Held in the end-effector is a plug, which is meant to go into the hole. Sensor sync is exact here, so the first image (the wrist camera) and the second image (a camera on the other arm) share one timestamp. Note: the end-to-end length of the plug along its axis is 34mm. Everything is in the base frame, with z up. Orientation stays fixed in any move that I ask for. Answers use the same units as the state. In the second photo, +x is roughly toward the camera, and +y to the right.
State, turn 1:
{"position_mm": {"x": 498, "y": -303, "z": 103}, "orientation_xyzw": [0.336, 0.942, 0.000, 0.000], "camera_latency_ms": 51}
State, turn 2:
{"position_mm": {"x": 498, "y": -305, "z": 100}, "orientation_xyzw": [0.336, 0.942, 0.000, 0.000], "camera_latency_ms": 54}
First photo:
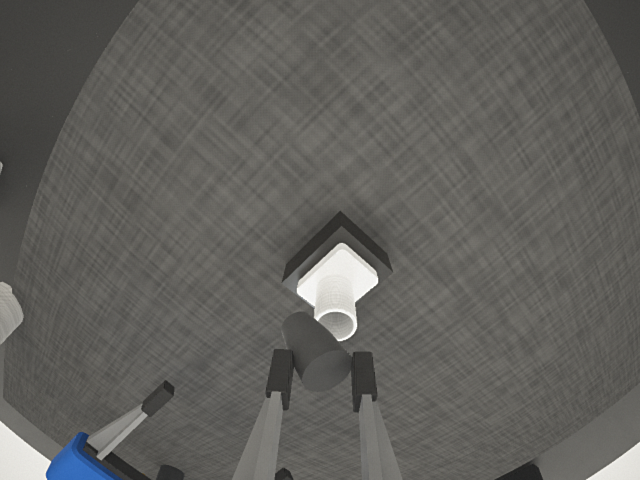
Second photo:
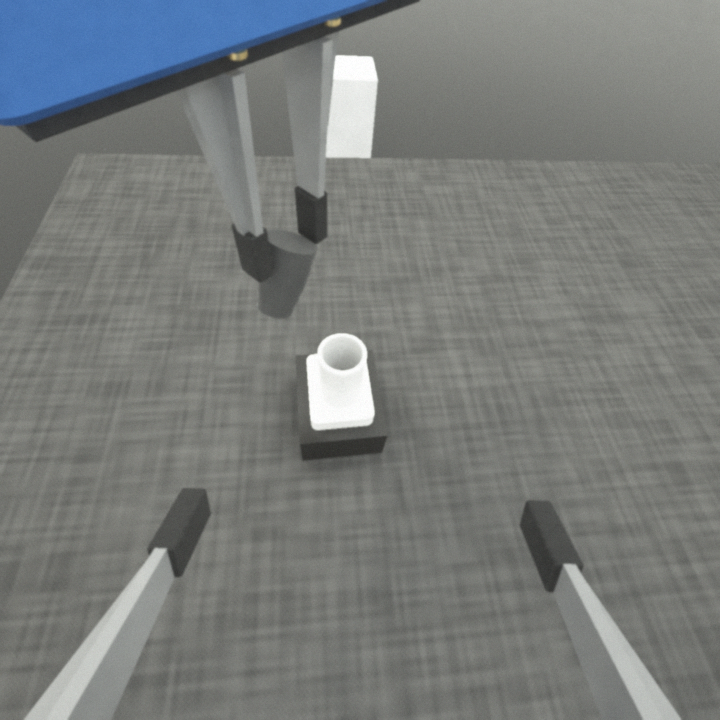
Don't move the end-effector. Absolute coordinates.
{"x": 498, "y": -305, "z": 100}
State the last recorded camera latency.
54 ms
